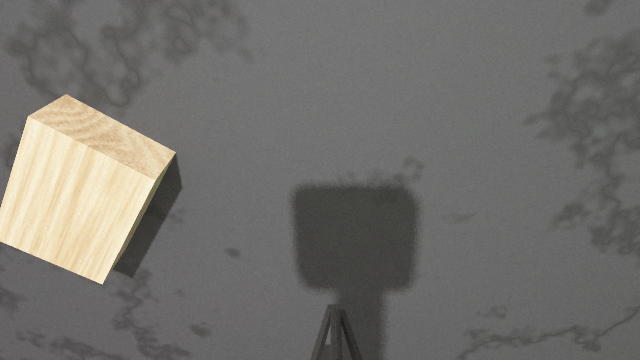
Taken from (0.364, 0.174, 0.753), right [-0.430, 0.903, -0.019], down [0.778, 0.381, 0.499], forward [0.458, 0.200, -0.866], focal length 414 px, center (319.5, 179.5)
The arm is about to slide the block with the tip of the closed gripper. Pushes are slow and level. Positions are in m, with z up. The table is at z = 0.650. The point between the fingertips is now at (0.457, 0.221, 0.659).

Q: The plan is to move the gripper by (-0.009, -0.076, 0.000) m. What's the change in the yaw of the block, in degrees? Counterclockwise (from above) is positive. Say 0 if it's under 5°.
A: 0

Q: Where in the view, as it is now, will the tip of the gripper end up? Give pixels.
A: (103, 207)

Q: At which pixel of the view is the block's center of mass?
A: (85, 194)

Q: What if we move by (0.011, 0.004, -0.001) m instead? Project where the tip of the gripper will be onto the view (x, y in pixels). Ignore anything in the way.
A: (332, 337)

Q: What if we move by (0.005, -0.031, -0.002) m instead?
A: (241, 288)

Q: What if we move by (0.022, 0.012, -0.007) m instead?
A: (338, 349)

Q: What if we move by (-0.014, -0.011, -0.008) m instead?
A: (324, 255)
